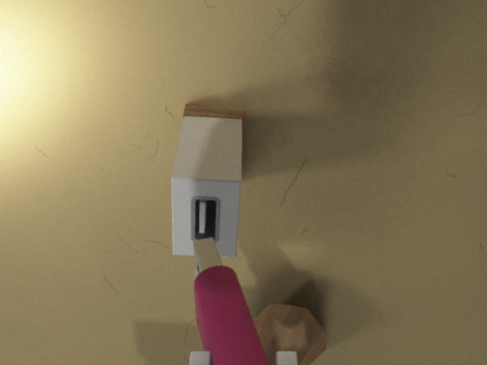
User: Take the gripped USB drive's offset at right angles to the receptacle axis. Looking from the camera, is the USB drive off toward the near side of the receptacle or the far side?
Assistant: Near side

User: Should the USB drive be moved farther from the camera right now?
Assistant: Yes

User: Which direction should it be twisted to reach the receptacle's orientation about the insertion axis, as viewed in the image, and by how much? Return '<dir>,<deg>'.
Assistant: clockwise,3.4

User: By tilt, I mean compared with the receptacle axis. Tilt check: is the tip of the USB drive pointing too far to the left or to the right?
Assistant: left

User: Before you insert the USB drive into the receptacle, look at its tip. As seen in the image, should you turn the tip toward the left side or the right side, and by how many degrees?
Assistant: The right side, 15.0 degrees
